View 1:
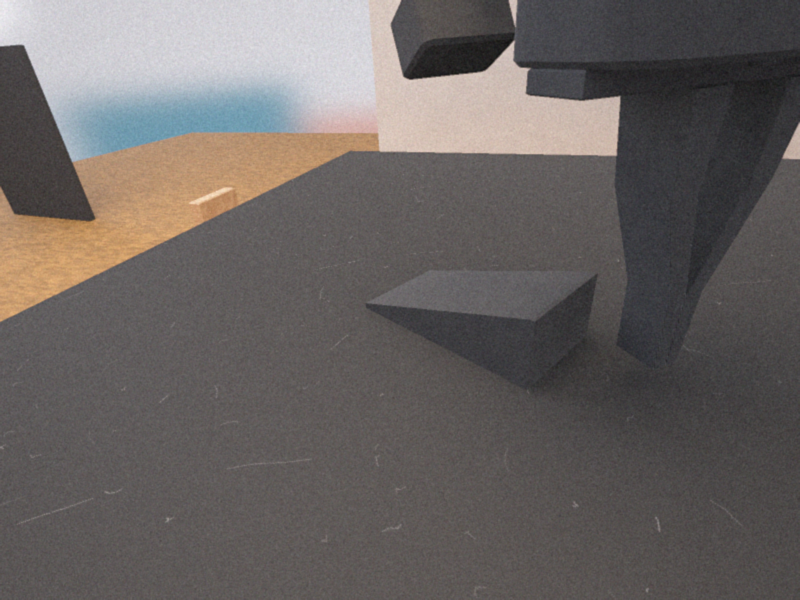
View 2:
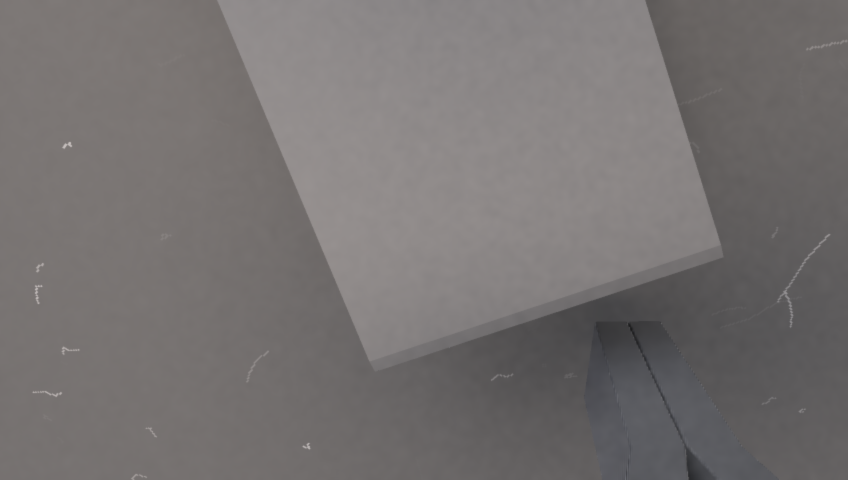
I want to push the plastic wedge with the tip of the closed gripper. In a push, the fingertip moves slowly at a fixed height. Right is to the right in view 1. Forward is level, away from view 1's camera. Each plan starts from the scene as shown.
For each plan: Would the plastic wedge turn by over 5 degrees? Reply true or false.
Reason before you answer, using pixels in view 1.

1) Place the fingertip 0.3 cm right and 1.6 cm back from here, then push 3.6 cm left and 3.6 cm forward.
Center of mass: (491, 310)
Path: (675, 380) to (542, 327)
The line of the push goes through the center of mass.
That leaves almost no lever to turn it.
Answer: false

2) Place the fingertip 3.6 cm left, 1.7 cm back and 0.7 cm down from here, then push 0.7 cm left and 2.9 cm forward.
Center of mass: (491, 310)
Path: (561, 402) to (522, 353)
Looking along the push, its line passes 0.2 cm right of the center of mass.
That leaves almost no lever to turn it.
Answer: false

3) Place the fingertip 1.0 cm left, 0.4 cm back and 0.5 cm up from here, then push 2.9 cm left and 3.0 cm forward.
Center of mass: (491, 310)
Path: (625, 350) to (525, 311)
Looking along the push, its line passes 0.1 cm left of the center of mass.
That leaves almost no lever to turn it.
Answer: false
